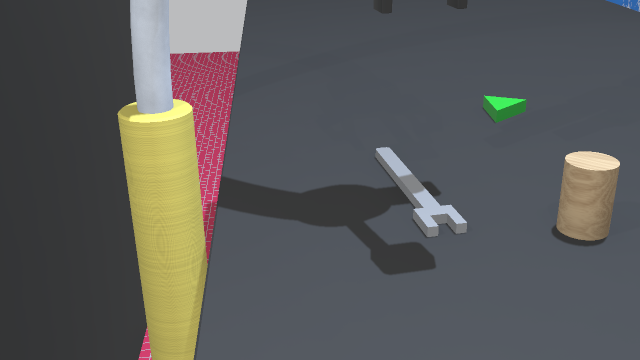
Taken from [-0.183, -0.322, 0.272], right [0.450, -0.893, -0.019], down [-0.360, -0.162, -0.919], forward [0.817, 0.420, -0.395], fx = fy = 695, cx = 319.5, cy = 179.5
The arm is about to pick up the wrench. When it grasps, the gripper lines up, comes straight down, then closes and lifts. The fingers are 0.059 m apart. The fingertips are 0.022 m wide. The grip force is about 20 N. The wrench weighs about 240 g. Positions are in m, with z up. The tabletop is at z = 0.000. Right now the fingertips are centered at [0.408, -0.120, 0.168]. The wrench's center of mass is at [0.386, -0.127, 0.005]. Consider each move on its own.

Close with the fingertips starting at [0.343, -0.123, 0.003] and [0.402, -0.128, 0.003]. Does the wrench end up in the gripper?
No

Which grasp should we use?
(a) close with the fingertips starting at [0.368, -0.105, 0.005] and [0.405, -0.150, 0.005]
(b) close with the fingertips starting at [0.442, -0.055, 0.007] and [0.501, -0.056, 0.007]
(a)

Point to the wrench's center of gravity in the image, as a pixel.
[413, 189]

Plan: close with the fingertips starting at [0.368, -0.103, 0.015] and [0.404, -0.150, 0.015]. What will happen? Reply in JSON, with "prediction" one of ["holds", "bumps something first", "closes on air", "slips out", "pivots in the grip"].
{"prediction": "closes on air"}

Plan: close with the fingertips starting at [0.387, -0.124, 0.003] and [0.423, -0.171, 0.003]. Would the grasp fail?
Yes

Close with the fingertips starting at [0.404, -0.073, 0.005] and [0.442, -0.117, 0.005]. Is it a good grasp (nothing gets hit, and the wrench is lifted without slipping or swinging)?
Yes

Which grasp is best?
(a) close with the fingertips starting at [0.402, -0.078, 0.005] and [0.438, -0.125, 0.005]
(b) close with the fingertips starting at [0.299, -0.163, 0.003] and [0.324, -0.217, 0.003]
(a)

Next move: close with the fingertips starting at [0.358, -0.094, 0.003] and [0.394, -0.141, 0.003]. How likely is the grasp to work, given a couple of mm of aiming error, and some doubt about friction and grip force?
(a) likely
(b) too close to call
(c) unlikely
a
